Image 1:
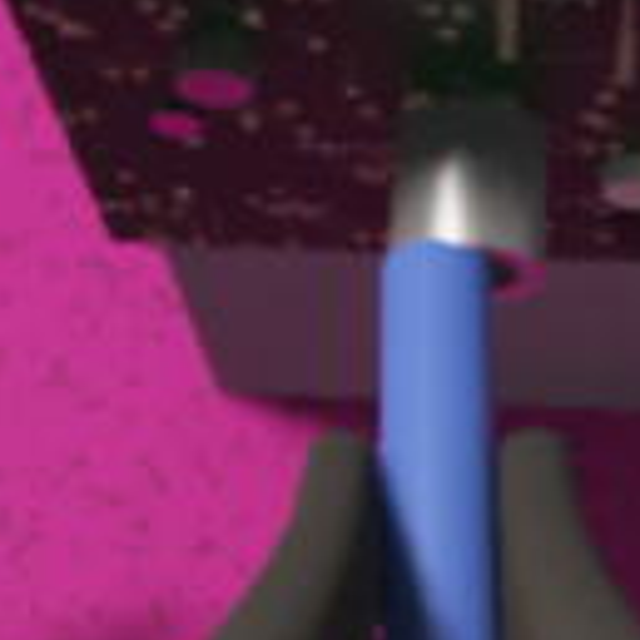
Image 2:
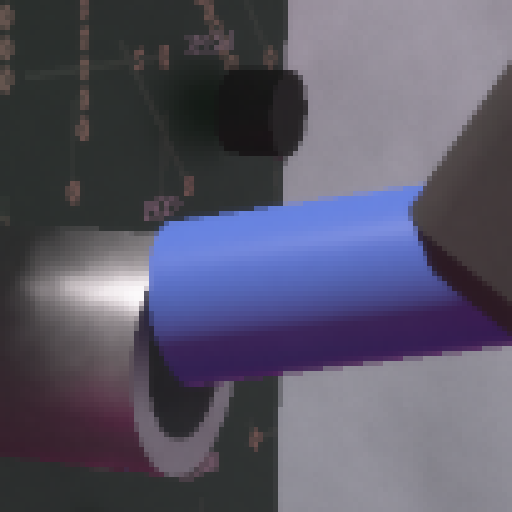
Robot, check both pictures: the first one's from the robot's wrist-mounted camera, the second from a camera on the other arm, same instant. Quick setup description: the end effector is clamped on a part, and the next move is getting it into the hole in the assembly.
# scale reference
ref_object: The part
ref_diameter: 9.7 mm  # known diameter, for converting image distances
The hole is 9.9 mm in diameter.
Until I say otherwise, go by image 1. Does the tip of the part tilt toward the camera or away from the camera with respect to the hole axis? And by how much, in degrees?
away, 11.5°

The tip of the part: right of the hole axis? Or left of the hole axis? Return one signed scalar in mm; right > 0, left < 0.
-2.6

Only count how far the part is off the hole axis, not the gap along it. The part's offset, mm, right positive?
-2.6 mm

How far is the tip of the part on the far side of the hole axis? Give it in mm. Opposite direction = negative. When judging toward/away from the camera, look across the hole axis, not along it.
-3.5

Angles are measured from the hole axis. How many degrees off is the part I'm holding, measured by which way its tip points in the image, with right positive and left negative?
-2.6°

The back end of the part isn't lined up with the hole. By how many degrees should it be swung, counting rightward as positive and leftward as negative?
-2.6°

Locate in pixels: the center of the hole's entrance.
(466, 274)

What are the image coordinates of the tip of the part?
(437, 269)

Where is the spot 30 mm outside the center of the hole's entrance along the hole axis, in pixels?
(455, 618)

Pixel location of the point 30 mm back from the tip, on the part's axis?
(440, 597)

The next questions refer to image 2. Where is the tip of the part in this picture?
(184, 304)

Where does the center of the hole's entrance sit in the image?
(185, 356)

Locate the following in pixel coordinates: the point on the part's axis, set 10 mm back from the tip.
(341, 282)

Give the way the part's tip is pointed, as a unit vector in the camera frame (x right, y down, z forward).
[-0.88, 0.11, 0.47]

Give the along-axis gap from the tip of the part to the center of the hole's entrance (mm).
1.1 mm

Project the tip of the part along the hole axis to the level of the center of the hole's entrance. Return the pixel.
(167, 302)

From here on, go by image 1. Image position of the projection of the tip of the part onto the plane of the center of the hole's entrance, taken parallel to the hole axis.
(437, 258)
